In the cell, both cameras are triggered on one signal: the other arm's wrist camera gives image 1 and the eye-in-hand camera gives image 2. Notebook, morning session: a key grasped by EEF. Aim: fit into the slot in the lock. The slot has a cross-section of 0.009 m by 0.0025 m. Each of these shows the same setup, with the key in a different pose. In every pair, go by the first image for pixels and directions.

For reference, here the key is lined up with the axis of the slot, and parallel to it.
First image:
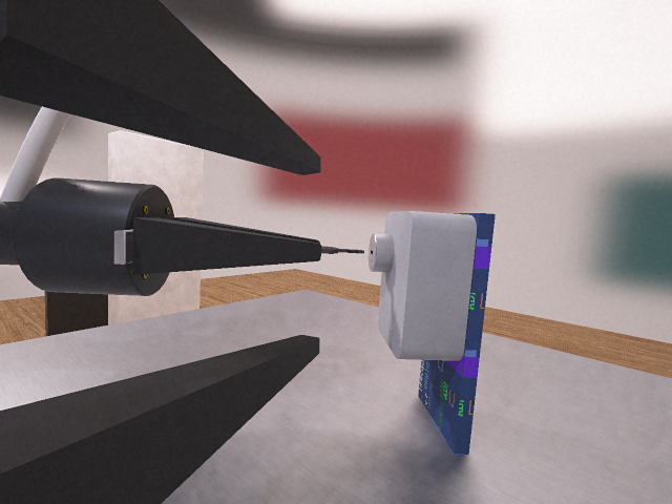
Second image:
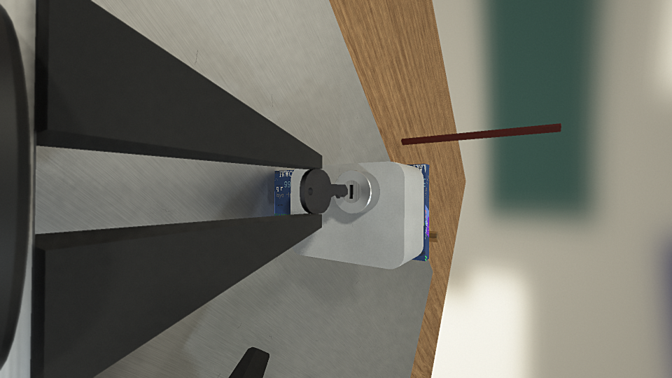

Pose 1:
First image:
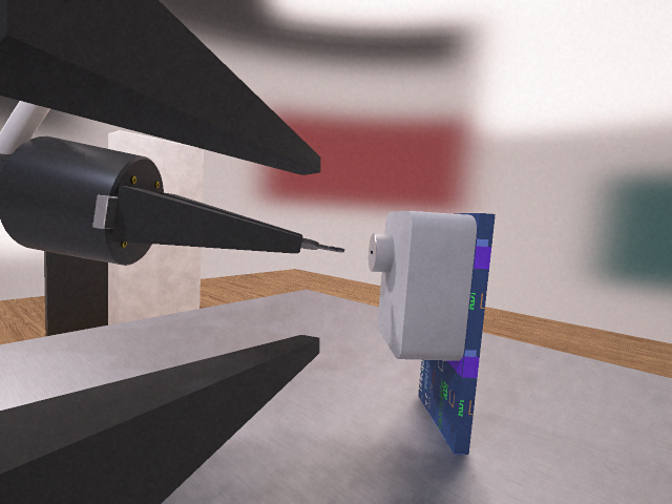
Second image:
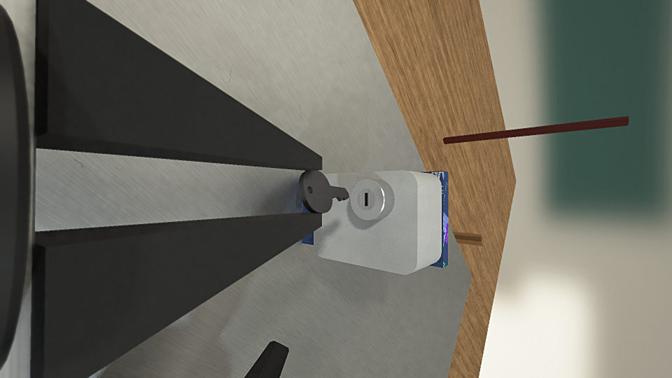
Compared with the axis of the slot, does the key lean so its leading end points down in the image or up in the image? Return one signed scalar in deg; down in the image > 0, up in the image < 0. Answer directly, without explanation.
+7
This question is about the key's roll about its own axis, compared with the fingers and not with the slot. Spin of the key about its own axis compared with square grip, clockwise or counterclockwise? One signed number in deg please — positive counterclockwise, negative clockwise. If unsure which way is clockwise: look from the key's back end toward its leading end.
+16
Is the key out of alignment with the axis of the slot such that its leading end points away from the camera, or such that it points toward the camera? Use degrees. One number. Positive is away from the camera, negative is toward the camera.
-4
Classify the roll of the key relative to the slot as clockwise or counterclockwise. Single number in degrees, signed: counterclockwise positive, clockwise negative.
+16
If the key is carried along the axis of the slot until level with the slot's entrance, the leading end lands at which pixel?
(371, 252)
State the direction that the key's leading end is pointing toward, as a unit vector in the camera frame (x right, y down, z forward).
[0.98, 0.17, 0.03]

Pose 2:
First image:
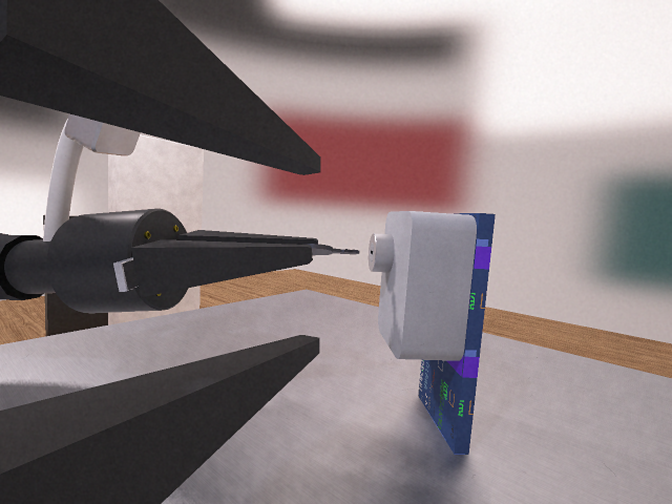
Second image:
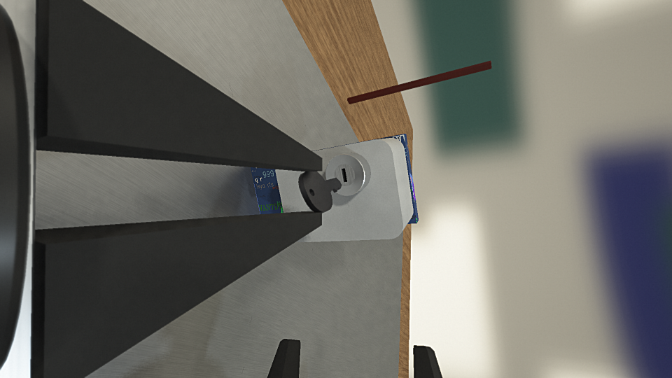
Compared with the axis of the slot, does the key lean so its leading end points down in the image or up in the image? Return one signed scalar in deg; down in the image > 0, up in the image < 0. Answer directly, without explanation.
0
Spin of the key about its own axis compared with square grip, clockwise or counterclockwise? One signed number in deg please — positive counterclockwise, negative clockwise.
+23
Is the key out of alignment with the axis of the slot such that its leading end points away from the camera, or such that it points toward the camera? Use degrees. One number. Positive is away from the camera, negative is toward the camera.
-2
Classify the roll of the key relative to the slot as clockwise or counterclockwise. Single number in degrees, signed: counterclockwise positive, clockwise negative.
+17
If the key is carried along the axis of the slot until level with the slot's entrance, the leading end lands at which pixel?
(372, 253)
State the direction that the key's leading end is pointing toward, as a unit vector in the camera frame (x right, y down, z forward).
[1.00, 0.06, 0.05]
